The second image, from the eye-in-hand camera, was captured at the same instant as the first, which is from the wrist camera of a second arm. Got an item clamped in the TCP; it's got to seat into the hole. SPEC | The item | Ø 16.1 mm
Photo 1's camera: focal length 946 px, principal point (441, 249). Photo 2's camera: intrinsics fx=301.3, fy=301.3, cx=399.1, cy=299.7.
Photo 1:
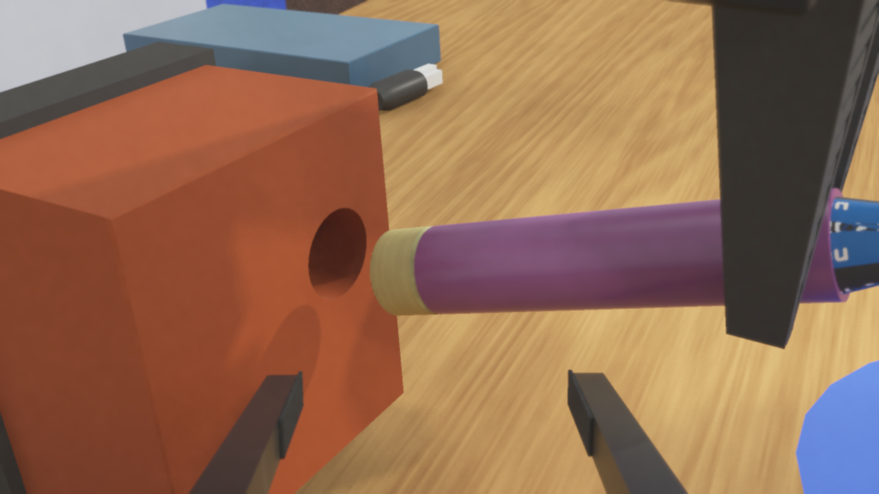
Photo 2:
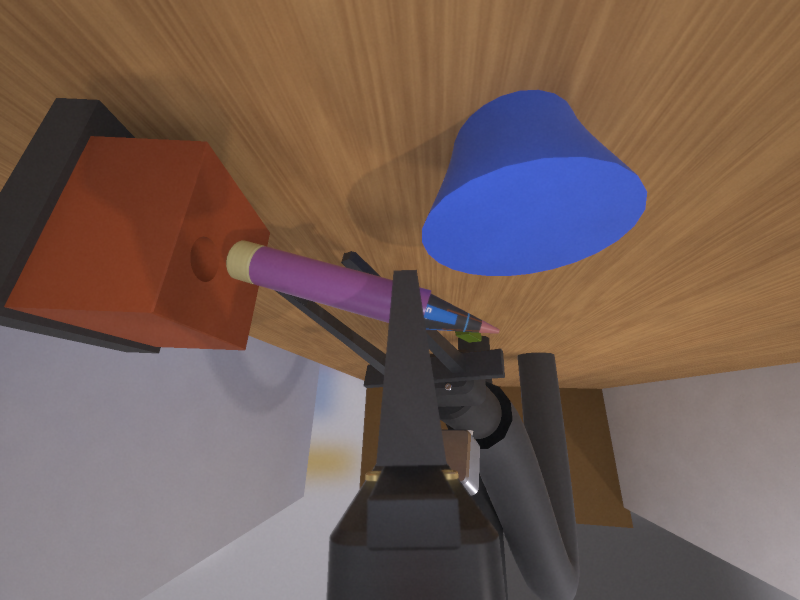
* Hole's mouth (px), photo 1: (338, 253)
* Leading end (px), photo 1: (392, 272)
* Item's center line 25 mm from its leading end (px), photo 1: (509, 265)
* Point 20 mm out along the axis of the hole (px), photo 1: (425, 275)
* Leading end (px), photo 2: (238, 259)
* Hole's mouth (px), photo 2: (205, 259)
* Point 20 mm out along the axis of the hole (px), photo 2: (255, 261)
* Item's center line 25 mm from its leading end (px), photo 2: (295, 275)
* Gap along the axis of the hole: 13 mm
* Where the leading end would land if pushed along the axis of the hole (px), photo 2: (206, 258)
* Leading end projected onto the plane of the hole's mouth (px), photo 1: (337, 258)

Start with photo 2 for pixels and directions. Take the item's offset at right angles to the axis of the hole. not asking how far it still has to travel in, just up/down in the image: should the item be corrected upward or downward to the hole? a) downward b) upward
a

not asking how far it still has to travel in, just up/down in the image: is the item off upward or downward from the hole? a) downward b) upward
b

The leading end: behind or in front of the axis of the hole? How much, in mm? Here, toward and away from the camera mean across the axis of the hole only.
1 mm behind

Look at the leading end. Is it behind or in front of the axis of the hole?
Behind

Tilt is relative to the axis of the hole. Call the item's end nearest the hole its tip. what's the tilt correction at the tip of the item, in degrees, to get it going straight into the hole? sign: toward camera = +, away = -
+10°

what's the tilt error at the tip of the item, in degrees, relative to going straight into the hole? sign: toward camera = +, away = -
-10°

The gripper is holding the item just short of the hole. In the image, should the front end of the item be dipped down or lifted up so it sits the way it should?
down

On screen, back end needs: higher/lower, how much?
Higher, 12°

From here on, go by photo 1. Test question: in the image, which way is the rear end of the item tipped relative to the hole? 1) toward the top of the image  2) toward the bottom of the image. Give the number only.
1
